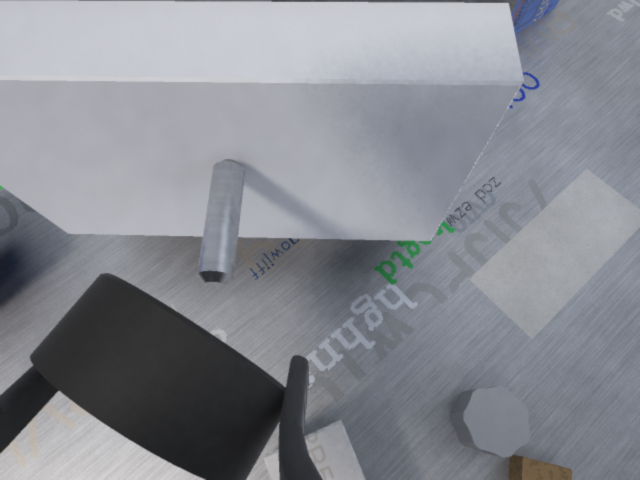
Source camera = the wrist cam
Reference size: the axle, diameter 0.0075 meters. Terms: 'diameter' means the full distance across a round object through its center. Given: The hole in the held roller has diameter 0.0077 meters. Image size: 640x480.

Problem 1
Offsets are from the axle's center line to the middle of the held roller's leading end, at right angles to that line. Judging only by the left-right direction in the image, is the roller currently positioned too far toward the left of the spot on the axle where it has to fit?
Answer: Yes
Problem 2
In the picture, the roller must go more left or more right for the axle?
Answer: More right
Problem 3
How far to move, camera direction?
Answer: 1.8 mm away from the camera.
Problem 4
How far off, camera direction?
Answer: 1.8 mm too close to the camera.
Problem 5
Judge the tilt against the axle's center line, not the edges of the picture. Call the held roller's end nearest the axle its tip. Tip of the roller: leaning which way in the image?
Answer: Right
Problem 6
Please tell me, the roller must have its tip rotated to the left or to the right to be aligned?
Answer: To the left.
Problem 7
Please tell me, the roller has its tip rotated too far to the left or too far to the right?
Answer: Too far to the right.
